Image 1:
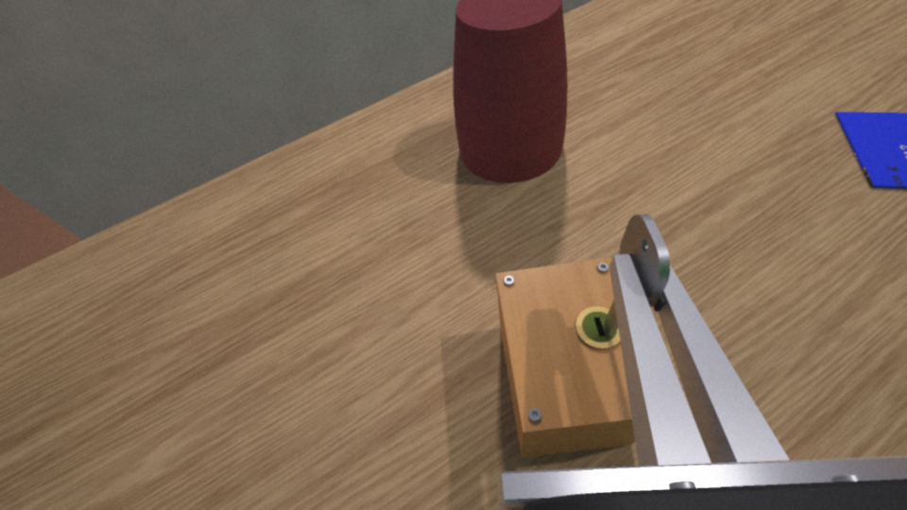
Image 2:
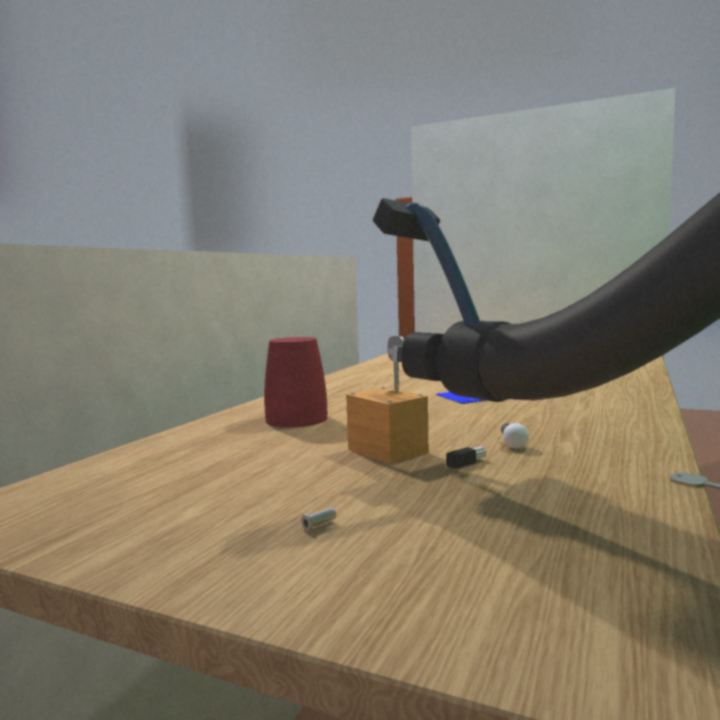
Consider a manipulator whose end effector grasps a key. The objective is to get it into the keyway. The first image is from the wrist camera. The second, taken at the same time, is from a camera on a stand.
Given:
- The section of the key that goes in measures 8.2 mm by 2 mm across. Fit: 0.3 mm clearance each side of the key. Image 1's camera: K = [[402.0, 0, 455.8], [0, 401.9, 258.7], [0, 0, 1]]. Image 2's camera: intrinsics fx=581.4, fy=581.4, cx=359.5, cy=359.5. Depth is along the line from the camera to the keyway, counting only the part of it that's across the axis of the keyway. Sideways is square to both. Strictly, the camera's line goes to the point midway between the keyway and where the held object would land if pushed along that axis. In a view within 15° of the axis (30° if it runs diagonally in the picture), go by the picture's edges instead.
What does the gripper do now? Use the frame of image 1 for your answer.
Tilt the key's rear end 6 deg closer to the camera, pivoting on its tip. Twist it 3 deg counterclockwise, as seen from its rear end. Shift the key 4 mm left and 1 mm farther from the camera. Then slide it straight in.
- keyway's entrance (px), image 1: (599, 326)
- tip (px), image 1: (608, 332)
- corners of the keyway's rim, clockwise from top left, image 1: (593, 317), (599, 316), (605, 335), (599, 336)
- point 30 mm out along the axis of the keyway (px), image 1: (613, 291)
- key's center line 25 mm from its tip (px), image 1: (623, 298)
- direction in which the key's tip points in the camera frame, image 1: [0.06, 0.63, 0.77]
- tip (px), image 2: (397, 391)
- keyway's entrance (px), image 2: (393, 391)
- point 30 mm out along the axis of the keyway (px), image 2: (392, 364)
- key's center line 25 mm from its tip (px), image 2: (396, 368)
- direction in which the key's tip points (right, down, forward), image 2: [0.03, 1.00, 0.03]
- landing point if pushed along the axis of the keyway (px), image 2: (397, 392)
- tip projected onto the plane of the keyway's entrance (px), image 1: (607, 332)
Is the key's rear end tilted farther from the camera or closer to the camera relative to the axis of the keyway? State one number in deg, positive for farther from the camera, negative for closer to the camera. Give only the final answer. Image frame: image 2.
6
